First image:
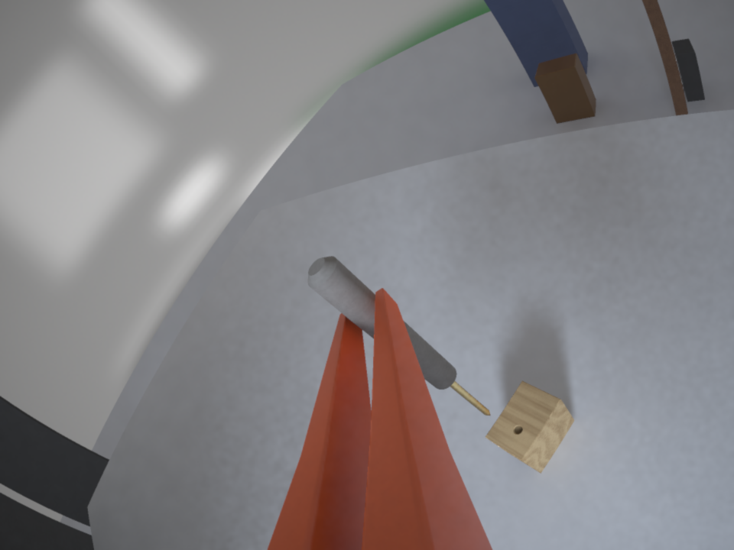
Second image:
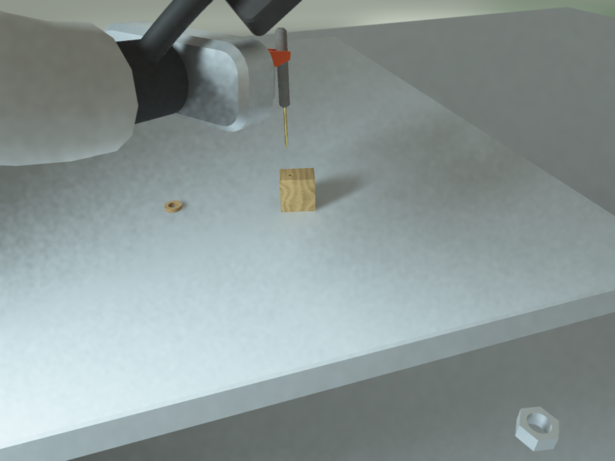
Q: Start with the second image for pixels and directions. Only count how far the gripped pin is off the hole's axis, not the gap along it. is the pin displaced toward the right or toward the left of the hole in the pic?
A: toward the left
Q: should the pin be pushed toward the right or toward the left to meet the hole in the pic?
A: toward the right
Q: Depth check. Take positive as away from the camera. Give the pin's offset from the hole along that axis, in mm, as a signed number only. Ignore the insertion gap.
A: +2.4
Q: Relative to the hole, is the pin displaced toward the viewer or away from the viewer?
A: Away from the viewer
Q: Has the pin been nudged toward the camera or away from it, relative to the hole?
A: Away from it
